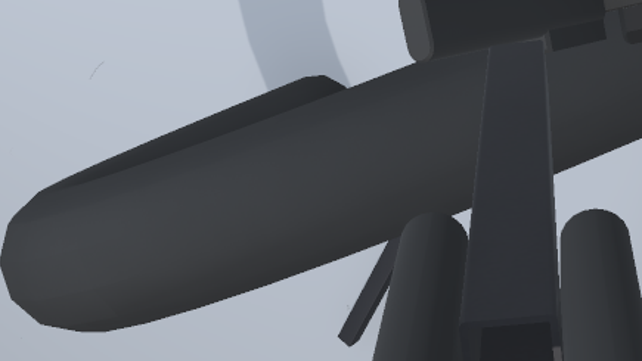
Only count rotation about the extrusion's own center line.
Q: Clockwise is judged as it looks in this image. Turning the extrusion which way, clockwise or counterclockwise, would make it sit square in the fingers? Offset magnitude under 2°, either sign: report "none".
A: clockwise
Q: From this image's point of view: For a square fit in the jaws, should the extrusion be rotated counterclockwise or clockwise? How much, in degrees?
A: 5° clockwise
